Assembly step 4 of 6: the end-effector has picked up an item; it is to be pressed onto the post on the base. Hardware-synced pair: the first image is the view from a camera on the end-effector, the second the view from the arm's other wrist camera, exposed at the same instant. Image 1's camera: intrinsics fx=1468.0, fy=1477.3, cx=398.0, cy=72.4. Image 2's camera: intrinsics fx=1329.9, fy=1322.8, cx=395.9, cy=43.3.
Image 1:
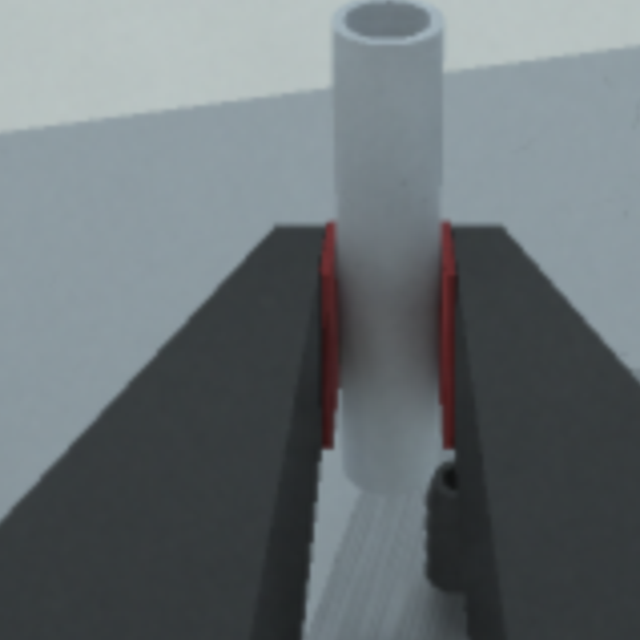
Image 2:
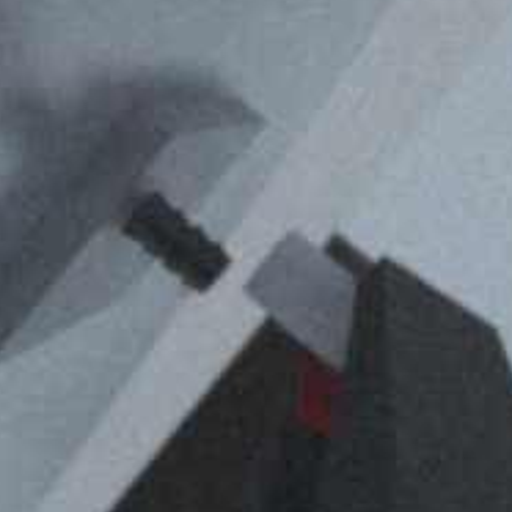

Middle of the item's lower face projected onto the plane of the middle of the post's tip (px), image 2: (245, 240)
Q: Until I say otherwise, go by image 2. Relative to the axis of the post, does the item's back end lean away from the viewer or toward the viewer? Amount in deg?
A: 0°
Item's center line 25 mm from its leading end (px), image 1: (388, 264)
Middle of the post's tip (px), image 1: (459, 478)
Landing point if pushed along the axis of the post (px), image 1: (389, 490)
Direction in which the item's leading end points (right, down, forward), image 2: [-0.77, -0.63, 0.10]
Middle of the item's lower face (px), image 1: (389, 463)
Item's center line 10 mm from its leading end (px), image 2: (329, 311)
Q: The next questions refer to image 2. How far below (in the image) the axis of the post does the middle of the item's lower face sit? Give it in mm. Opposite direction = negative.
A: -5.7
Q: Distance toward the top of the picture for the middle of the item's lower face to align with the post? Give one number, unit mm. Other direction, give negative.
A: -5.7
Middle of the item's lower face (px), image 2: (267, 259)
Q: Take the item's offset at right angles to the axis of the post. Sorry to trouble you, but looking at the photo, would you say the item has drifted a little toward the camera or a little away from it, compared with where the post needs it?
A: toward
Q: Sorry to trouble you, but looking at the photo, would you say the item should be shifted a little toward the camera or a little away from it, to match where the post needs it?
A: away
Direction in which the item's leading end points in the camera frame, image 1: [0.00, 0.88, 0.47]
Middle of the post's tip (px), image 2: (217, 277)
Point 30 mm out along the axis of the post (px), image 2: (399, 432)
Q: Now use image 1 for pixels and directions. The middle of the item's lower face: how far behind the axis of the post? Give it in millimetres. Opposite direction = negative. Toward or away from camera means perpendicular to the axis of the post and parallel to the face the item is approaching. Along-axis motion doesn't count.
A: -1.9
